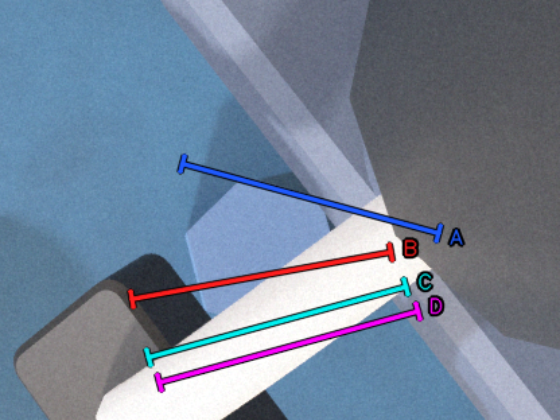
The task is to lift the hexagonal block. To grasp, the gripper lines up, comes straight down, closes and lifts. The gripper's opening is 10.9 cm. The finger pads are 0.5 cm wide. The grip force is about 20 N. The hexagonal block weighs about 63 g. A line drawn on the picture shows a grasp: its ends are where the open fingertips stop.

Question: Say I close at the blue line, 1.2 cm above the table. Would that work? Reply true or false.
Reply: false
